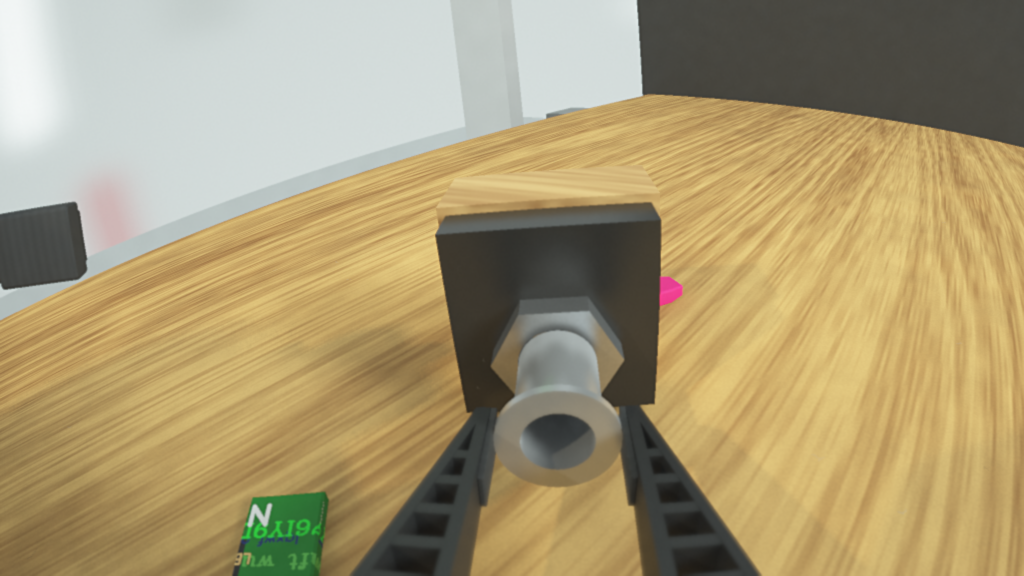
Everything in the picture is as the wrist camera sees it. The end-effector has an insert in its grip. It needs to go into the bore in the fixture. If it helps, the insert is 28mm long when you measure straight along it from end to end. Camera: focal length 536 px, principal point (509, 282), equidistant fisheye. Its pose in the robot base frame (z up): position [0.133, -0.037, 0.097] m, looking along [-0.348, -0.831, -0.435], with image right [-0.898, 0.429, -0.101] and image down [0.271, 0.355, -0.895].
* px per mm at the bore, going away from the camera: 3.4
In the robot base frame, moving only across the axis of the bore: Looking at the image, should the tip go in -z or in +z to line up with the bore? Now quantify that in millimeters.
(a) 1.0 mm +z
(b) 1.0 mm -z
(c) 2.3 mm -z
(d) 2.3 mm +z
b
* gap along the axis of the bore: 1.9 mm
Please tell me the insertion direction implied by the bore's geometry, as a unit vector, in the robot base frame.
[-0.50, -0.87, 0.00]
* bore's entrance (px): (557, 363)
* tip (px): (557, 364)
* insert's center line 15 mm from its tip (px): (558, 402)
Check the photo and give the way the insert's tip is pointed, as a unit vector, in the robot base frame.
[-0.49, -0.87, -0.04]
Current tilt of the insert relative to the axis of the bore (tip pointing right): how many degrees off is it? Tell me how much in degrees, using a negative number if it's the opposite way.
0
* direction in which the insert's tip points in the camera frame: [0.07, -0.41, 0.91]
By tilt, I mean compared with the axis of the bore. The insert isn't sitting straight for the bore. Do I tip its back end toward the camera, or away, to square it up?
Away
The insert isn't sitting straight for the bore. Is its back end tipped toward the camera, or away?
Toward
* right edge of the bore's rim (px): (596, 363)
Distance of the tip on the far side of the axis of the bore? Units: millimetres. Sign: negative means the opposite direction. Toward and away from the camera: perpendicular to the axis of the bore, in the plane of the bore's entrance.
-1.0
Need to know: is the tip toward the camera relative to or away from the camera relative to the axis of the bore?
toward
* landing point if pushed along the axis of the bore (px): (557, 360)
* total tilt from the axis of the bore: 2°
